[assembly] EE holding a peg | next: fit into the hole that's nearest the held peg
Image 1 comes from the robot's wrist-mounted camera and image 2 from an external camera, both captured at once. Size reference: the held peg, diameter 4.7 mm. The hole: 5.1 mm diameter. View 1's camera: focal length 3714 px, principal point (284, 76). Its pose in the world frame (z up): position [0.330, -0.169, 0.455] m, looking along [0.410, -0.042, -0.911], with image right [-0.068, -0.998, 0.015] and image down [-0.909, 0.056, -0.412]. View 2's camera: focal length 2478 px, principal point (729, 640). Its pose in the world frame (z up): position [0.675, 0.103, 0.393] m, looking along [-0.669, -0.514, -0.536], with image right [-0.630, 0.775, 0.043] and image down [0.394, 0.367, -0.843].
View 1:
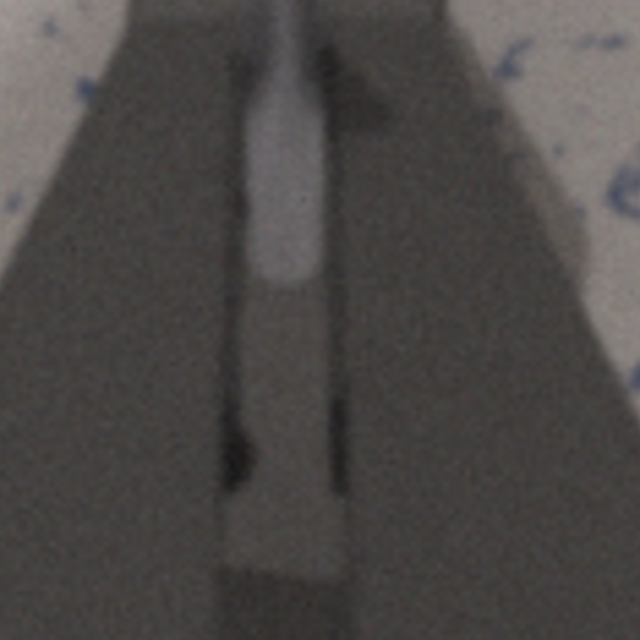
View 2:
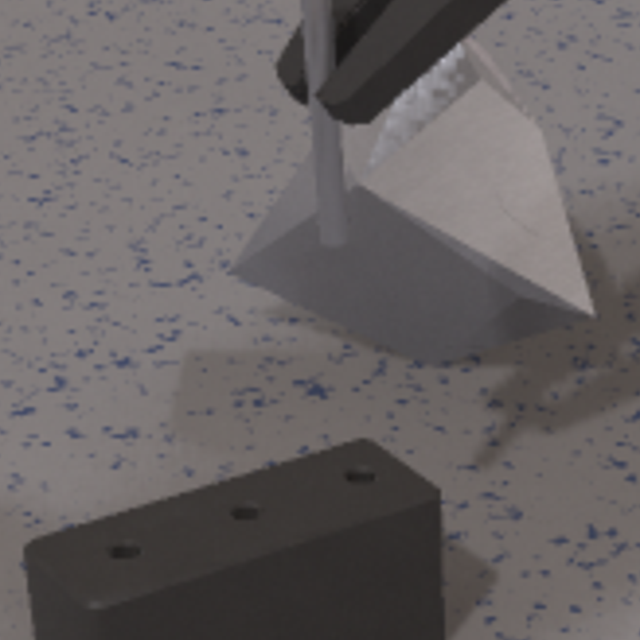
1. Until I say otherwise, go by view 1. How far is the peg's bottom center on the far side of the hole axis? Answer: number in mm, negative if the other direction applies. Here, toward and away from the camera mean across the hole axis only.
+0.1
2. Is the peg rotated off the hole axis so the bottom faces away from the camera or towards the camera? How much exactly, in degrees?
3° towards
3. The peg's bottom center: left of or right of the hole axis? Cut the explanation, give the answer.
right
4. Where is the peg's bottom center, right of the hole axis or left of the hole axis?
right
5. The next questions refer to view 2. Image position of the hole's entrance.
(361, 475)
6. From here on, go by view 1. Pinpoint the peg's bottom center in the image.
(284, 251)
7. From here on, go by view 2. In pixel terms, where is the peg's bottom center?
(334, 239)
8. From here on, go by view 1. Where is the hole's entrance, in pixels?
(220, 457)
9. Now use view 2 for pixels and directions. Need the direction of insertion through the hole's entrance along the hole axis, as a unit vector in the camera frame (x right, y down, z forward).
[-0.04, 0.84, 0.54]
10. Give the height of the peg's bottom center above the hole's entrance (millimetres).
42.3
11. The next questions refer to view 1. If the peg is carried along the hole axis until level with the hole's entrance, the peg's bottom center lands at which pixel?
(275, 457)
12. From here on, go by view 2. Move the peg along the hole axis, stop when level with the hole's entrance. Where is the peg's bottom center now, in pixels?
(345, 466)
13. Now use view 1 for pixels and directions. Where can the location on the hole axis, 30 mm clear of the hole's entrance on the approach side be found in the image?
(220, 317)
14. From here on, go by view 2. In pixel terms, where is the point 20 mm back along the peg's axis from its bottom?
(325, 125)
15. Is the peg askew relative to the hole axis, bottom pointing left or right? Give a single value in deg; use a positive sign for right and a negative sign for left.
+2
